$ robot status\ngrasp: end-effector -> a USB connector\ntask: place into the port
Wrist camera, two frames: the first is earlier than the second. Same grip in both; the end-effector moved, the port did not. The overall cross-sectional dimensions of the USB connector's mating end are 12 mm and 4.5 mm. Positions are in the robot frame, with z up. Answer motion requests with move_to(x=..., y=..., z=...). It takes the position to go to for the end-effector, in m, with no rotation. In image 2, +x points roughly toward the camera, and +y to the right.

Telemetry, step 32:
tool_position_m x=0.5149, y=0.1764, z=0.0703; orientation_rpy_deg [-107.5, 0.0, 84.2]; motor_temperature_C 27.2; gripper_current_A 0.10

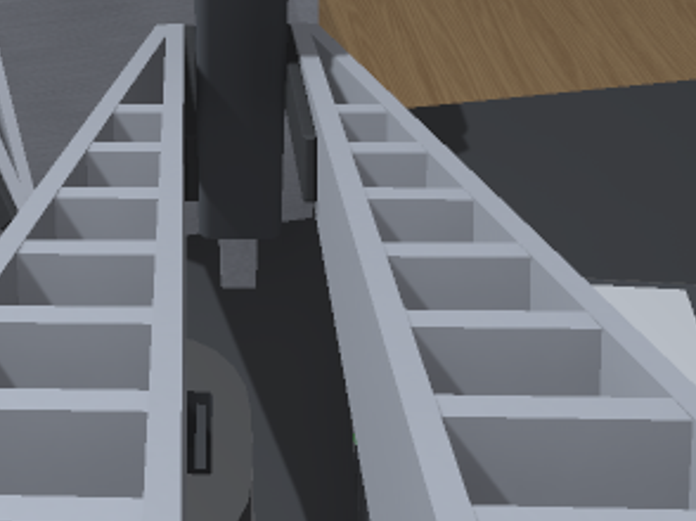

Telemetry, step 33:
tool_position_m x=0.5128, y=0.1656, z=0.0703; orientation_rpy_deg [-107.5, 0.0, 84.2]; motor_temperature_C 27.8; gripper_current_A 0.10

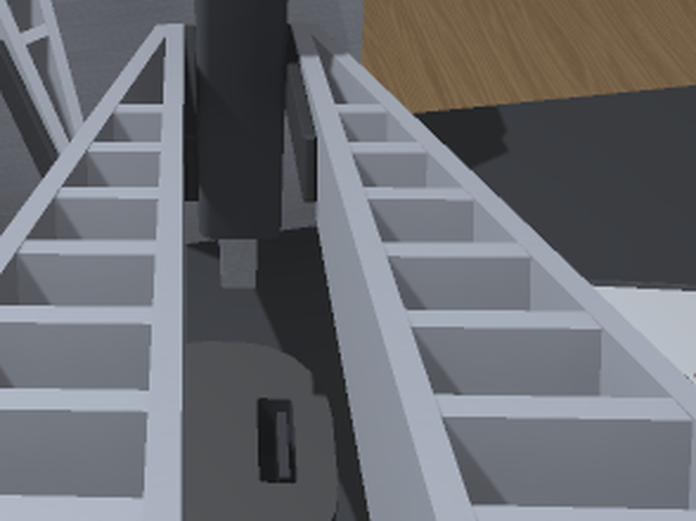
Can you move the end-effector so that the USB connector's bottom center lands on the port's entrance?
move_to(x=0.5242, y=0.1692, z=0.0473)
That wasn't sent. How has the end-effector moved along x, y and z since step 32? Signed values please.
x=-0.0021, y=-0.0108, z=0.0000
